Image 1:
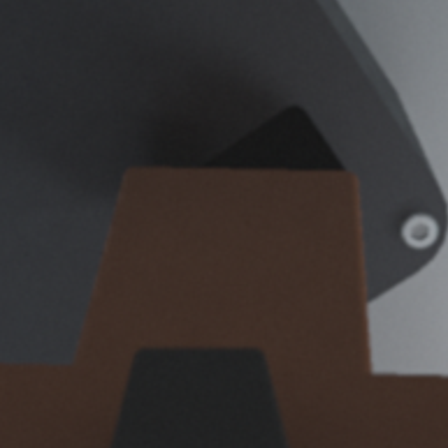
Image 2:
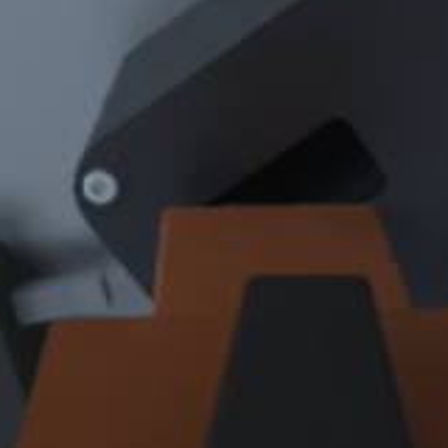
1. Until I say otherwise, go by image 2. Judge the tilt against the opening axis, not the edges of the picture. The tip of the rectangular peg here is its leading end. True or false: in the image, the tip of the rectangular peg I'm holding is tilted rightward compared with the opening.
False
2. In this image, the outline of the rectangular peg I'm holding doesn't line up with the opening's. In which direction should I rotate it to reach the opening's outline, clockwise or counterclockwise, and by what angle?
Counterclockwise, 35°.
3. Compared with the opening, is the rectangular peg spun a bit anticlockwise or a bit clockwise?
clockwise
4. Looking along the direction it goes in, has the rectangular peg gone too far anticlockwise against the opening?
No
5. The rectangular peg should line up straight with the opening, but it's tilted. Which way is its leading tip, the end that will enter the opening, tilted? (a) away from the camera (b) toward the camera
a
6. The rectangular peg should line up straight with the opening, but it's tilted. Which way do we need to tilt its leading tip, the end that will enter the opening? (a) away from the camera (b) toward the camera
b
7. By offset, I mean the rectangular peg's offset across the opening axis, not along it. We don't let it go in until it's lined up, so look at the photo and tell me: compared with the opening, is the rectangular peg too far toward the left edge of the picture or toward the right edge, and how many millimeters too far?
Toward the left edge, 1.1 mm
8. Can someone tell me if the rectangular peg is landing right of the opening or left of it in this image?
It's landing left of it.
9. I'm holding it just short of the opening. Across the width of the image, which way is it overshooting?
To the left.
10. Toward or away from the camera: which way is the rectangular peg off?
Away from the camera
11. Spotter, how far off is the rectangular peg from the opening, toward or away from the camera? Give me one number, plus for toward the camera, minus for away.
-2.2 mm
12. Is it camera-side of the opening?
No.
